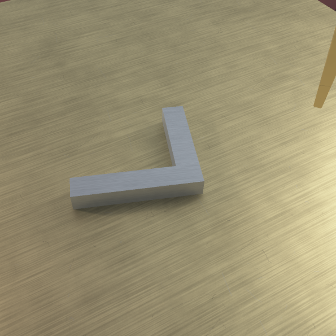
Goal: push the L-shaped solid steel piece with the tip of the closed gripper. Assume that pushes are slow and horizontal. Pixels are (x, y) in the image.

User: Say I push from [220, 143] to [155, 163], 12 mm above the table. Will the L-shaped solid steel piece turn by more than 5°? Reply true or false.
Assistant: false
